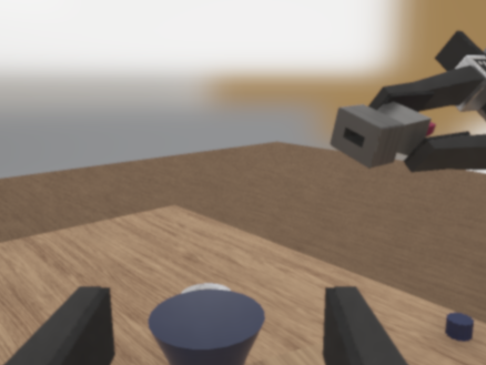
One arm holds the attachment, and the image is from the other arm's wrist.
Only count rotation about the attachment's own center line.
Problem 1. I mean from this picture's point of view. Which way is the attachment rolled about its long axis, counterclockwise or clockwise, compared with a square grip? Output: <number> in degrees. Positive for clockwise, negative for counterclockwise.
-24.4
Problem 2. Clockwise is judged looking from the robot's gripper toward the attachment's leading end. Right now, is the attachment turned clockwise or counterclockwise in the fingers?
Clockwise
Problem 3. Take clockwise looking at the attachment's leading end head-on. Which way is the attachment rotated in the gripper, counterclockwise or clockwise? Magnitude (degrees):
Counterclockwise, 24.4 degrees
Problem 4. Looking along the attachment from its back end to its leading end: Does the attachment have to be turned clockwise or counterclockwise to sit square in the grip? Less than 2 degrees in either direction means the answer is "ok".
Counterclockwise
